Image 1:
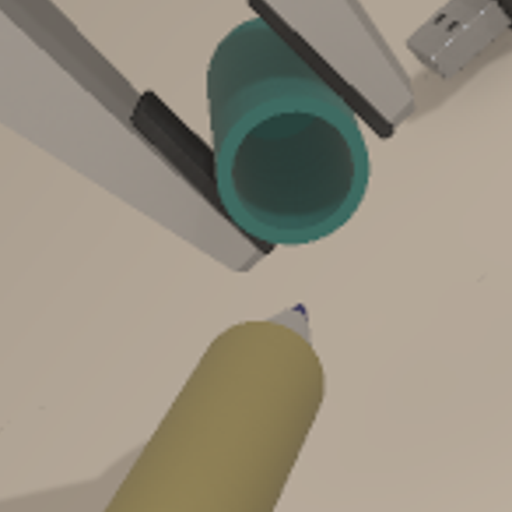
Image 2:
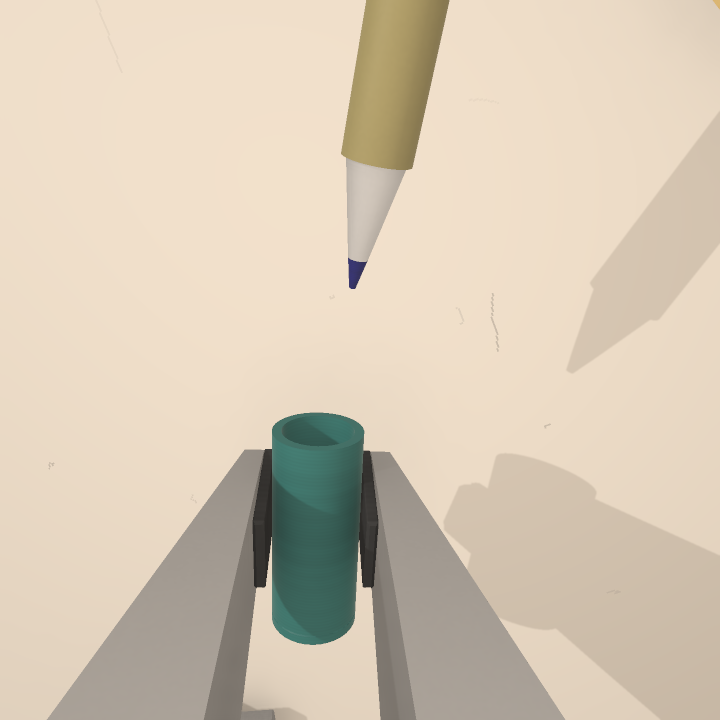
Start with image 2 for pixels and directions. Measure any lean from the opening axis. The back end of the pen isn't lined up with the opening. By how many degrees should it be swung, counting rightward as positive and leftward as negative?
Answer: -8°

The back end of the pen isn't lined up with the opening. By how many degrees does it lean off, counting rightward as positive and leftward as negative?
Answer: +8°

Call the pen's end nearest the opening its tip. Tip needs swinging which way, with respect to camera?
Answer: Toward the camera.

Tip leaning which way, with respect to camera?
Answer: Away from the camera.

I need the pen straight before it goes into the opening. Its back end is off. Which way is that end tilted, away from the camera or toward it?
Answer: Toward the camera.

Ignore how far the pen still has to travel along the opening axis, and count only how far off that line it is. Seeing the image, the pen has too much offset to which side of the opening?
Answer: The right

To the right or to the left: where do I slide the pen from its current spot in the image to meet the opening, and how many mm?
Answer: To the left, 5 mm

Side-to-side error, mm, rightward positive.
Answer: 5 mm

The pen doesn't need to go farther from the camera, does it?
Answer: No, it doesn't.

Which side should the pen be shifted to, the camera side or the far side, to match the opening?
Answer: The camera side, 4 mm.
